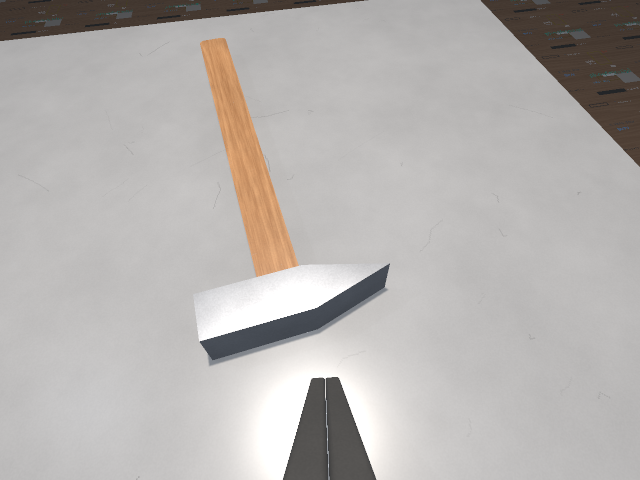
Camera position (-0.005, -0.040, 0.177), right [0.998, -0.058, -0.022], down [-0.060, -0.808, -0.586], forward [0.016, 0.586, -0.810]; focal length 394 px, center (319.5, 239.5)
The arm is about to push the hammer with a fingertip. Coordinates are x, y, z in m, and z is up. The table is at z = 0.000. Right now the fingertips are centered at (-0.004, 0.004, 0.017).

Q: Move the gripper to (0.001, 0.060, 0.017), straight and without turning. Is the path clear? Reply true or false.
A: false
